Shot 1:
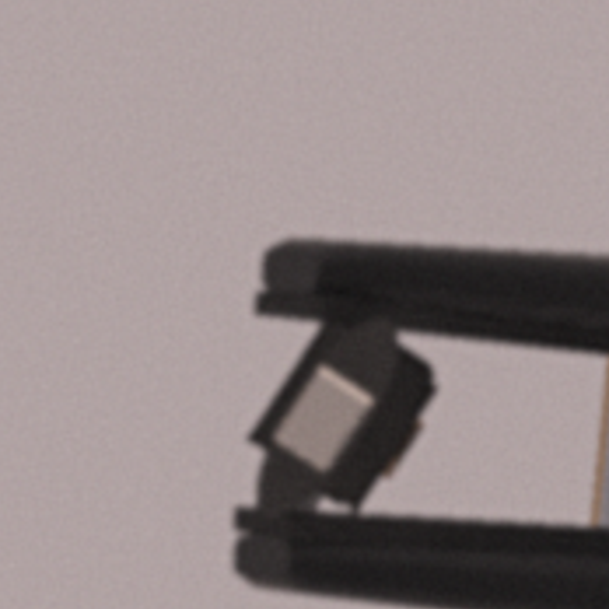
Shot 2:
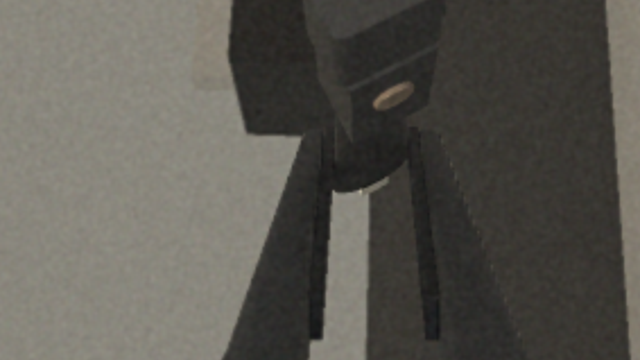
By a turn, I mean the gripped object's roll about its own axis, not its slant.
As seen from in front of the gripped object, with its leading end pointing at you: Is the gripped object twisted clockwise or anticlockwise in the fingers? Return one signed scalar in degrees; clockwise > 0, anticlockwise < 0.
28
